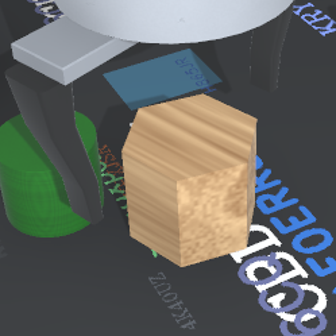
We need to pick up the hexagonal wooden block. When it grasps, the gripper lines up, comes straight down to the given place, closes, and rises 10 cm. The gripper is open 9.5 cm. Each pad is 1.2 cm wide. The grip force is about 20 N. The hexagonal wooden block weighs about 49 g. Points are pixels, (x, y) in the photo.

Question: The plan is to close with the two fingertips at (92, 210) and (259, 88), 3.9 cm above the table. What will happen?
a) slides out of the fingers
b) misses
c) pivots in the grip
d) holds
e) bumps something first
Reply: d
